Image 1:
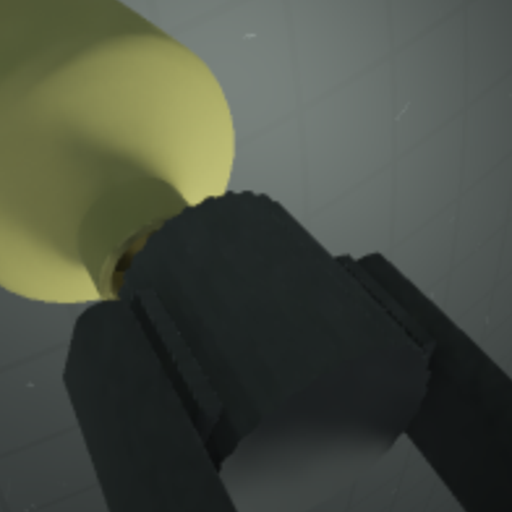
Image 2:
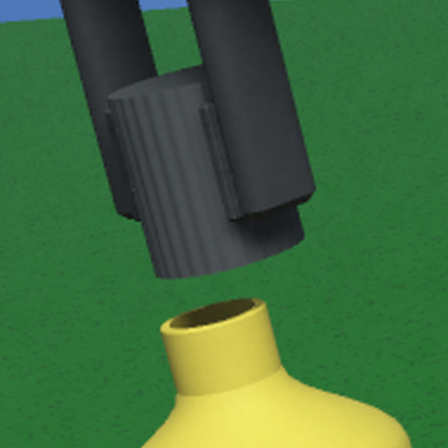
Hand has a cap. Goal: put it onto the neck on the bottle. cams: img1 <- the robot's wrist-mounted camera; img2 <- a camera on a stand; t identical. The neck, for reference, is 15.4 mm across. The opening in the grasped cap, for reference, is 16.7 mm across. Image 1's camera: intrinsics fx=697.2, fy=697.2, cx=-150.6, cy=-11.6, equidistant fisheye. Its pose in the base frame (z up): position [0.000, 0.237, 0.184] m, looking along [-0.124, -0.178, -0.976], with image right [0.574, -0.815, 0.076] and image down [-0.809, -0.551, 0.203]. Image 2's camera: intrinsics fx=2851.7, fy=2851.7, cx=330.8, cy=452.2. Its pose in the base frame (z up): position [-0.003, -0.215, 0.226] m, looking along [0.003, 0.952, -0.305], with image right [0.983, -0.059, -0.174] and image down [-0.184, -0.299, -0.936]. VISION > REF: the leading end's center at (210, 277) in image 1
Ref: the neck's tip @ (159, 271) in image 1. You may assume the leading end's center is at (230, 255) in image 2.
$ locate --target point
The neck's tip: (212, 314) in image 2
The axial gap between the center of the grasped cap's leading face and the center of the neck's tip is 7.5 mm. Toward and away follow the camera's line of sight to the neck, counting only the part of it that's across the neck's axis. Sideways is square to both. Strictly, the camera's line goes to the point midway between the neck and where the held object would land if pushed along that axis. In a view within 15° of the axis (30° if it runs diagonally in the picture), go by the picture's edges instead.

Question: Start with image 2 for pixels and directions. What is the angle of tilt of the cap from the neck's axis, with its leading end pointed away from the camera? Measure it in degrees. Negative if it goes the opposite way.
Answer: -1
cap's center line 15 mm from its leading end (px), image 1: (272, 366)
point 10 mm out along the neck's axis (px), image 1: (192, 322)
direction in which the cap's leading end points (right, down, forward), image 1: [0.01, -0.23, 0.97]
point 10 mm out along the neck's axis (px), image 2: (194, 246)
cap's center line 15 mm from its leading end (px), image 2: (202, 152)
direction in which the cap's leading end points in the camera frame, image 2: [0.25, 0.94, 0.25]
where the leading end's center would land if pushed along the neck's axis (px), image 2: (243, 306)
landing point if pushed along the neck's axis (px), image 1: (183, 241)
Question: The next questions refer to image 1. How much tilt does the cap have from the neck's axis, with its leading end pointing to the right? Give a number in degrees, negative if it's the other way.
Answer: 1
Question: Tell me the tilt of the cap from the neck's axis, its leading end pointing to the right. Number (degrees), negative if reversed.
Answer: 1
